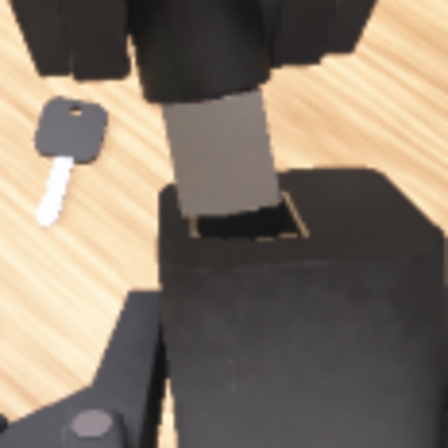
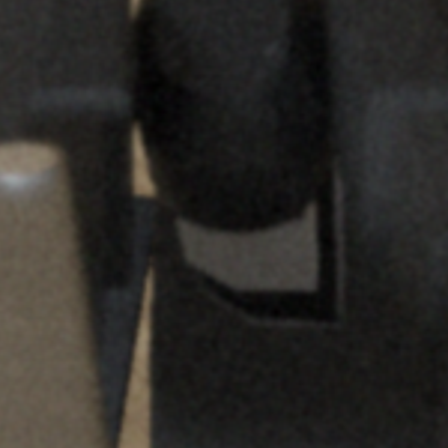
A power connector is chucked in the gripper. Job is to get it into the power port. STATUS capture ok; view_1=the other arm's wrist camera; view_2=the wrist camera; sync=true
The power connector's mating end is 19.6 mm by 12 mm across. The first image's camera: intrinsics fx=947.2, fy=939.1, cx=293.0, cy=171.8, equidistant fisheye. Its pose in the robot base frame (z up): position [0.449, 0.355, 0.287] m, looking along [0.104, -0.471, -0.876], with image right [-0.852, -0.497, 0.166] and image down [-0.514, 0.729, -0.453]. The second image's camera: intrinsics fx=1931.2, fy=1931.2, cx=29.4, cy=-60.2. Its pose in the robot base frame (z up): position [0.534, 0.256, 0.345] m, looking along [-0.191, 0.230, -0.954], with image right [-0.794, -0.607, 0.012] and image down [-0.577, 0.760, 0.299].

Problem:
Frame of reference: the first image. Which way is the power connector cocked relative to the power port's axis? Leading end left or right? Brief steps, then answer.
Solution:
Leading end at (226,195)
20 mm back along its center line: (199,44)
If it were straight, that would be at (217,42)
The difference has a component of 18.0 px left
At about 7.96 px/mm, that's 18.0 / 7.96 = 2.3 mm
Its back end leans asin(2.3 / 20) = 7° that way, so its leading end points right
Answer: Right

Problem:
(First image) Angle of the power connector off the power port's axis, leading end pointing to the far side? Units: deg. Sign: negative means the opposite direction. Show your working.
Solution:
If it were straight, the power connector would be seen about 76° from end-on
It's seen about 76° from end-on
Its back end leans 76 - 76 = 0°
Answer: 0

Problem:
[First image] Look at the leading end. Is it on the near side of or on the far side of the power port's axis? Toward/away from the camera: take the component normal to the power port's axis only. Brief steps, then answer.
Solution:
The first image: leading end at (226,195), power port at (243,217)
The second image: leading end at (251,195), power port at (269,221)
Let g be the gap along the axis, d the offset away from the first image's camera, and s the offset to the right in the first image
s ≈ -2.0 mm
In the first image it looks 3.1 mm out along the axis: 0.96 g + 0.26 d = 3.1
In the second image it looks 2.3 mm out along the axis: 0.43 g + 0.9 d + 0.05 s = 2.3
Solving: g = 2.9 mm, d = 1.3 mm
Answer: Far side
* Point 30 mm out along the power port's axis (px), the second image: (288,64)
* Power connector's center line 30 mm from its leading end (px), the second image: (224,34)
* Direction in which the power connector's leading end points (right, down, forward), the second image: [0.17, 0.55, 0.82]
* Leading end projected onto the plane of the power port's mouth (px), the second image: (249,208)
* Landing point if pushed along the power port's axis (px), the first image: (228,216)

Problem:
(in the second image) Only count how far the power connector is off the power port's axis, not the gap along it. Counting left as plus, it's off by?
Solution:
2.0 mm

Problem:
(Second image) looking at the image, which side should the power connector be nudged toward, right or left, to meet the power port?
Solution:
right
